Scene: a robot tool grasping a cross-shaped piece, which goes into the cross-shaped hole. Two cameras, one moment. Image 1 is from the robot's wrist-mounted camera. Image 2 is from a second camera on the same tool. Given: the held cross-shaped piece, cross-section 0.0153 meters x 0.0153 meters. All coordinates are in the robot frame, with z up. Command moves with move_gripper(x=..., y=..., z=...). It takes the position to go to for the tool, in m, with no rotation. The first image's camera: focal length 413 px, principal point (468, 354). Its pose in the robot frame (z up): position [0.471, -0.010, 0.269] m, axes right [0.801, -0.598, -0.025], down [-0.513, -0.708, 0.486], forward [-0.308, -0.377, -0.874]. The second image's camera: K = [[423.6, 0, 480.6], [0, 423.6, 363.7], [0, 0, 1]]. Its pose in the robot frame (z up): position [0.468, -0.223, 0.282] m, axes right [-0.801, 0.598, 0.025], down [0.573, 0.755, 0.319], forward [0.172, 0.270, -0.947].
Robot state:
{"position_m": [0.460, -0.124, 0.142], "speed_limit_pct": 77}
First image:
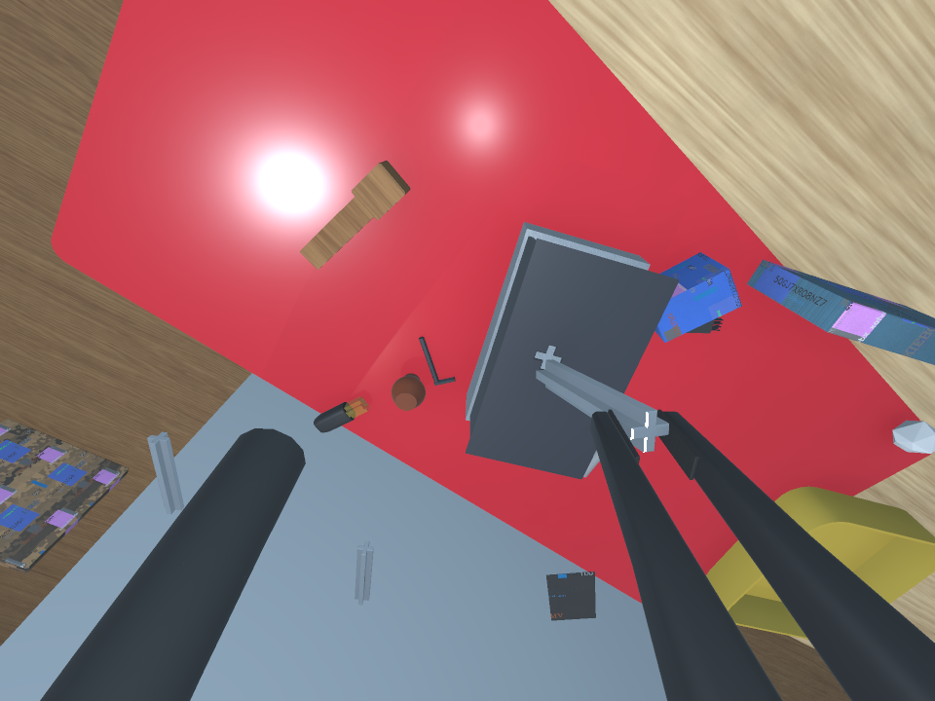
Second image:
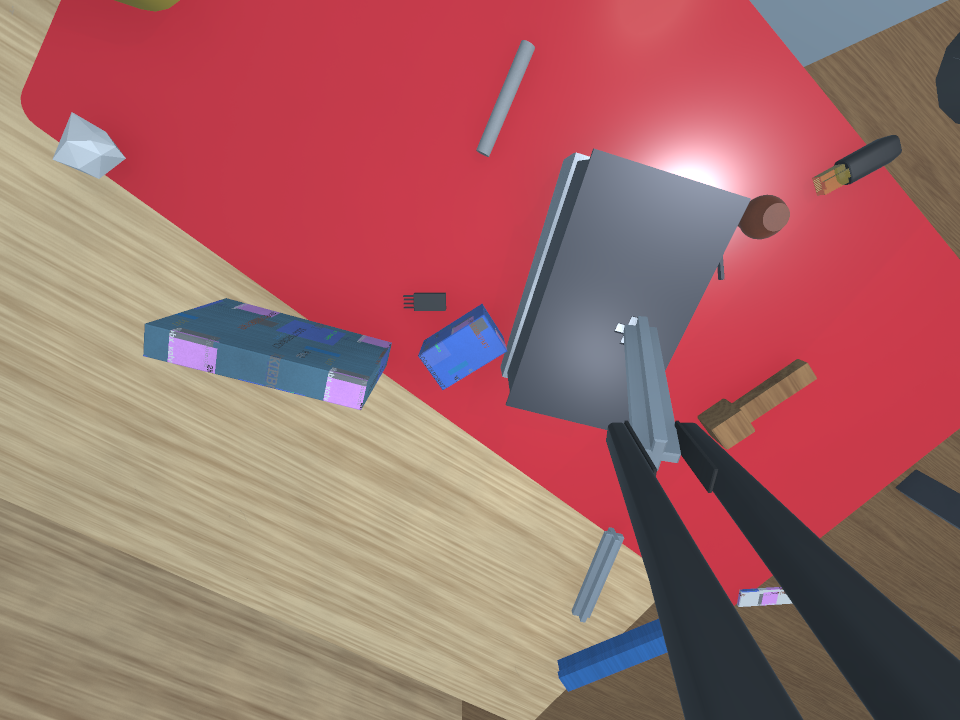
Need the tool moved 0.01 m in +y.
move_gripper(x=0.460, y=-0.114, z=0.142)

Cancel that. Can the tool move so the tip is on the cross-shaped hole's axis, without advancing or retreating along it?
move_gripper(x=0.464, y=-0.121, z=0.142)

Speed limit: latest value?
77%
